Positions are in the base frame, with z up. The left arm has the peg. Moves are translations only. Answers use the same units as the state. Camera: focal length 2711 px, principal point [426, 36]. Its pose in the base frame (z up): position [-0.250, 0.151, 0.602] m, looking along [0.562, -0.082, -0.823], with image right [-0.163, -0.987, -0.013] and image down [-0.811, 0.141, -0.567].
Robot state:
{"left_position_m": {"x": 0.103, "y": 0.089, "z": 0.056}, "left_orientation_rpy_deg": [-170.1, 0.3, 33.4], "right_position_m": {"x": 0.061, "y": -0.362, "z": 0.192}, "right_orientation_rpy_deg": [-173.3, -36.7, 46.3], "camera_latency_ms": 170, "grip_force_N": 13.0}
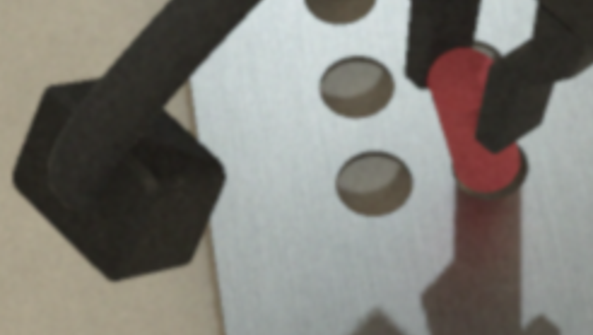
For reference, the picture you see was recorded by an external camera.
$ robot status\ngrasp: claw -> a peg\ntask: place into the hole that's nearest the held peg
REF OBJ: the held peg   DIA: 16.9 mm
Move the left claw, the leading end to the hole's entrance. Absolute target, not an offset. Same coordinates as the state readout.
{"x": 0.104, "y": 0.088, "z": 0.052}
